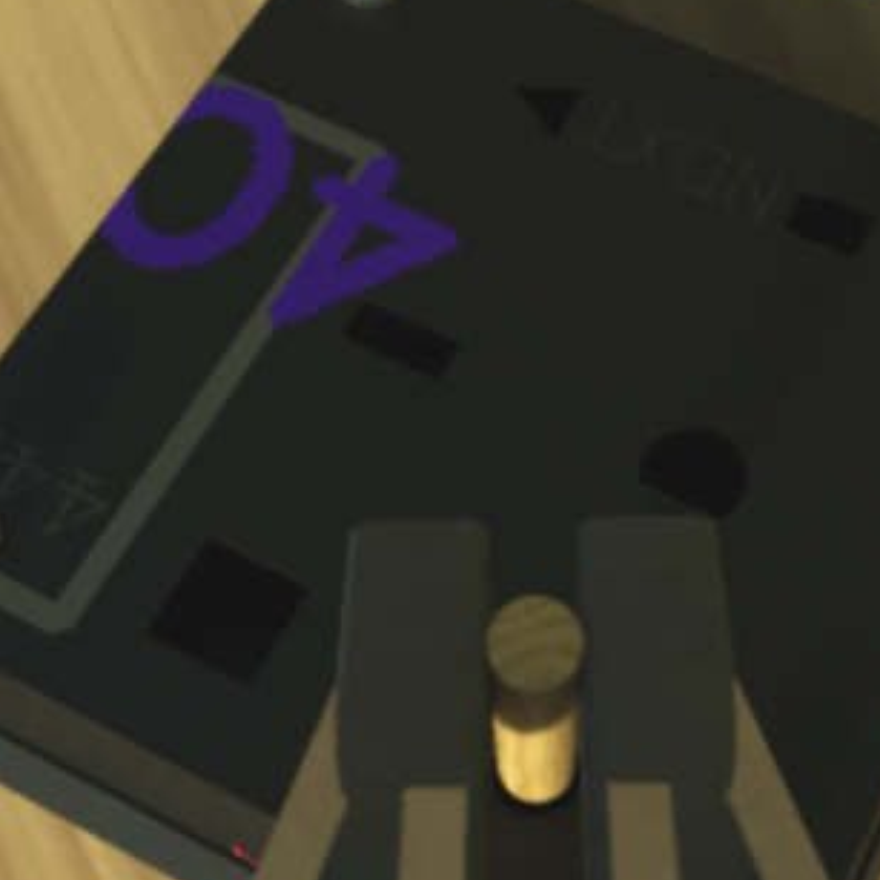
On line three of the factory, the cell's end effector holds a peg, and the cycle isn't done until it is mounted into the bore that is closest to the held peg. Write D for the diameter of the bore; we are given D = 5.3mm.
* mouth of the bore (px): x=536, y=765
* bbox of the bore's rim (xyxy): [490, 721, 581, 810]
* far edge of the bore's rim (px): x=535, y=721
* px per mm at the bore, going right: 17.2
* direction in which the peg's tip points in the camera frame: [-0.02, 0.42, 0.91]
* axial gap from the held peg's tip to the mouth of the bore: 2.0 mm
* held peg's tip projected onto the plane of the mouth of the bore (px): x=536, y=774
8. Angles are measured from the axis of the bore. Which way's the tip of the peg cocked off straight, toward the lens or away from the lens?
Away
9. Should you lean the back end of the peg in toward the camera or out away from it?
away
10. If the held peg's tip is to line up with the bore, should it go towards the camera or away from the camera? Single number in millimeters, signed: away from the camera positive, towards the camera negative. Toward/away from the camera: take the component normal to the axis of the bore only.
0.5
